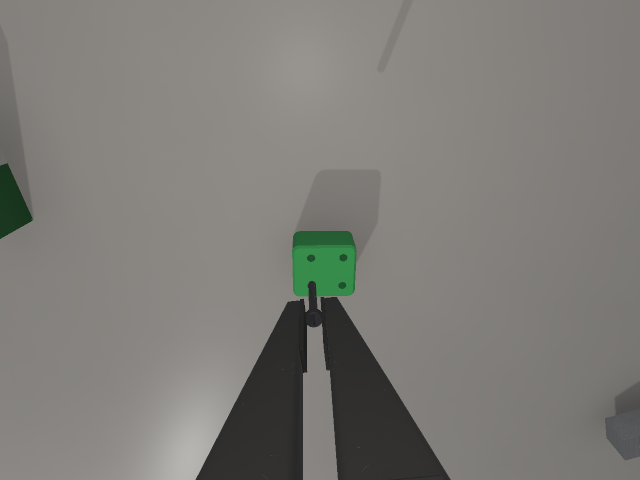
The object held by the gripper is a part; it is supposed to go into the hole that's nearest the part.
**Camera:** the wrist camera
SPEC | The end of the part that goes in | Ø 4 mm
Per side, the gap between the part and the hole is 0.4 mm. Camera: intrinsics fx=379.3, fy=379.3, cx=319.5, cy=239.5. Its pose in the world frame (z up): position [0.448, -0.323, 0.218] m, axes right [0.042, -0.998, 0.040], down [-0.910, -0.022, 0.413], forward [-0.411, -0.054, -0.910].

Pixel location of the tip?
[311, 284]

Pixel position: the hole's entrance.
[311, 258]

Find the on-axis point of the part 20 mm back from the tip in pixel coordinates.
[313, 304]

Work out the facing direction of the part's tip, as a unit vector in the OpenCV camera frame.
[-0.05, -0.36, 0.93]

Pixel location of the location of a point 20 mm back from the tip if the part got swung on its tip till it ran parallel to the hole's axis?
[312, 306]

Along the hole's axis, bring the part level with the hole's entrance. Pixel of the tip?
[310, 257]

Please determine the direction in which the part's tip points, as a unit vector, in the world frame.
[-0.06, 0.00, -1.00]

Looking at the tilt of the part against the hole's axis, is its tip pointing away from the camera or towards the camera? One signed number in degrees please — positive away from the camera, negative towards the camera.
3

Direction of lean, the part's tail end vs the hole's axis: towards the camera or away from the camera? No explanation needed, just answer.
towards

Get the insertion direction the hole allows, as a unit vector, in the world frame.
[0.00, 0.00, -1.00]

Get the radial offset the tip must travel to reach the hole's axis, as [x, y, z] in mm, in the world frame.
[-0.3, -0.2, 0.0]
